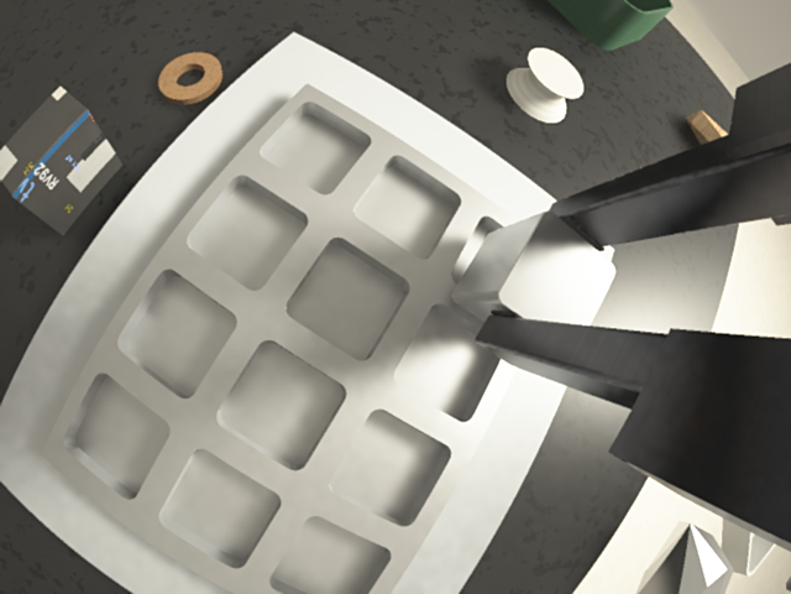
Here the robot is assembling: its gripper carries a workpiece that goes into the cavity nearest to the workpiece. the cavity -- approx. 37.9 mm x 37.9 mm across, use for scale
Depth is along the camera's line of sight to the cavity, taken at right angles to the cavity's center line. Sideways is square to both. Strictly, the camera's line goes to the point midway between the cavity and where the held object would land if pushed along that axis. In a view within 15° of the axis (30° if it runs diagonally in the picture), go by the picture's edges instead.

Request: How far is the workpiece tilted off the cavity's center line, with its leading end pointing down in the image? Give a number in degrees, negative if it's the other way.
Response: -8

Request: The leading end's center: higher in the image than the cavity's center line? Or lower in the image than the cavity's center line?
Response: lower

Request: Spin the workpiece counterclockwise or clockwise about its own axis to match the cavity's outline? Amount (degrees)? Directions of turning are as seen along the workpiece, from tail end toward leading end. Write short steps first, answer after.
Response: Across its leading end, its midline runs from (481, 320) to (521, 252)
Matched to the cavity, that would run from (481, 320) to (521, 252)
So it's rolled about 0°
So: 0°

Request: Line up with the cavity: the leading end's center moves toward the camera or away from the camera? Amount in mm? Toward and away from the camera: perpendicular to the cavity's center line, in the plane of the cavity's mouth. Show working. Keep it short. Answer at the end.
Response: Leading end at (502, 285), cavity at (500, 267)
Gap along the axis ≈ 4.5 mm
Pushed straight in, it lands at (497, 288)
Its miss has a component of 12.3 px toward the camera
Scale that way ≈ 1.89 px/mm
Offset = 12.3 / 1.89 = 6.5 mm
So: away, 6.5 mm

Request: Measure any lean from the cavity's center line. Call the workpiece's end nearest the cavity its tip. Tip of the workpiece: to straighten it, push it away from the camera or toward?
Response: Toward

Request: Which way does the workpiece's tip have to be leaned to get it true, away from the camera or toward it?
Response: Toward

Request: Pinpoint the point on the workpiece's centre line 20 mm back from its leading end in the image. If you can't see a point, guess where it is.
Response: (524, 284)

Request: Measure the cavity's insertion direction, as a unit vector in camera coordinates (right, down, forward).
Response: [-0.26, 0.21, 0.94]

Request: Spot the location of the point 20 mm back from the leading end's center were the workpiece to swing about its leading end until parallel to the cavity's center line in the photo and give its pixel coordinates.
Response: (527, 273)
